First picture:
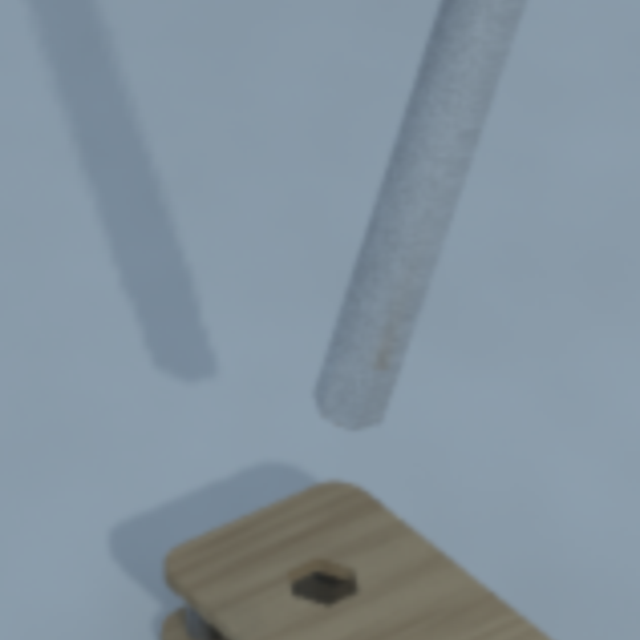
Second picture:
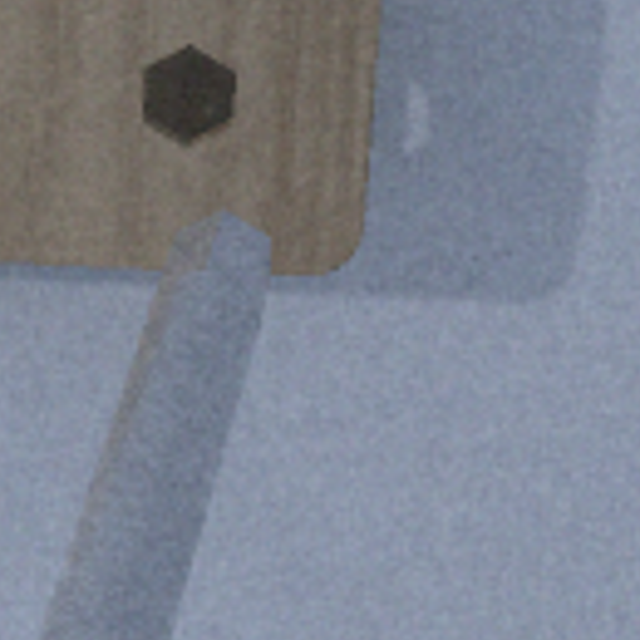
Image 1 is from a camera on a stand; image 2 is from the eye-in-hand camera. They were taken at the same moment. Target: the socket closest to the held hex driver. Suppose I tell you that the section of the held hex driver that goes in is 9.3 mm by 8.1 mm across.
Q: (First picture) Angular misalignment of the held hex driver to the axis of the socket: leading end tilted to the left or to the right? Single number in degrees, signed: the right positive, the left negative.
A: -12

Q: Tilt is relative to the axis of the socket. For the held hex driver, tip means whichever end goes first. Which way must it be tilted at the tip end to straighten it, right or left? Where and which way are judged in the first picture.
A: right

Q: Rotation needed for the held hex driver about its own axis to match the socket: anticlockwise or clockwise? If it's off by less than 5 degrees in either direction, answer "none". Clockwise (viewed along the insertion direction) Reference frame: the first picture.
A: none

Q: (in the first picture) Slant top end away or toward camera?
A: toward

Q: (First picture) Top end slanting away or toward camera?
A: away

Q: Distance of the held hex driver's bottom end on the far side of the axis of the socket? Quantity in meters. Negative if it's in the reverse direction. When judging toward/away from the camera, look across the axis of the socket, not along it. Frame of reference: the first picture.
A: 0.0074

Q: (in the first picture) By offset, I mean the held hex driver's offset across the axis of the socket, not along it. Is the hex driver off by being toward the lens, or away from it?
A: Away from the lens, 7.4 mm.

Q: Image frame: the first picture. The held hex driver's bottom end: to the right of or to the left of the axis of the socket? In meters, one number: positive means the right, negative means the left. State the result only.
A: 0.0013
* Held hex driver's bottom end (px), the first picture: (346,411)
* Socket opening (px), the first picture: (323,582)
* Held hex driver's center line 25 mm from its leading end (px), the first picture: (401,246)
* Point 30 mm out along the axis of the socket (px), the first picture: (337,389)
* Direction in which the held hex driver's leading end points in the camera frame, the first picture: [-0.28, 0.76, 0.58]
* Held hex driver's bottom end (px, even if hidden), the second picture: (225,254)
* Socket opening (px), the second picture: (188,97)
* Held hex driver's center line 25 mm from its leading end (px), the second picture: (171,426)
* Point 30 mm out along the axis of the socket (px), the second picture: (165,224)
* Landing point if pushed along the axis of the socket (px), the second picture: (237,163)
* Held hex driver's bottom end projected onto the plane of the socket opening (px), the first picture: (336,546)
